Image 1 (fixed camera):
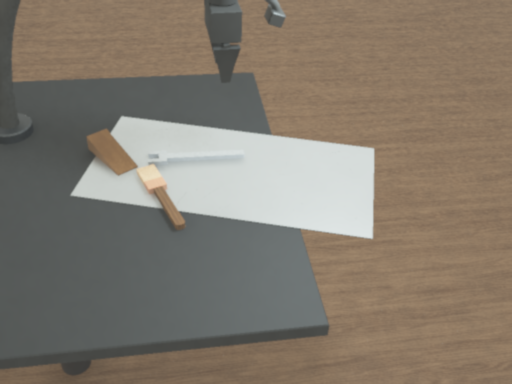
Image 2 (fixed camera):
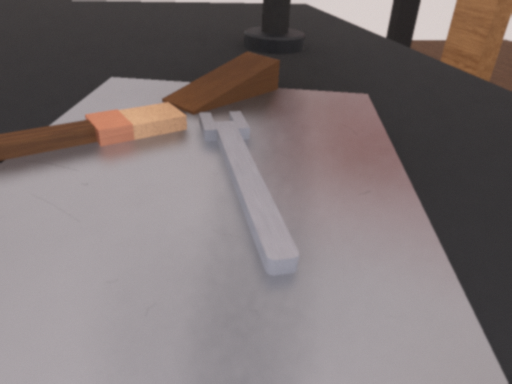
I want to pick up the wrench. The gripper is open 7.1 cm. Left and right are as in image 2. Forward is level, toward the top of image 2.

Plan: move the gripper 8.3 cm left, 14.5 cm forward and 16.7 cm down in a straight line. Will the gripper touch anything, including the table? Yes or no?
No
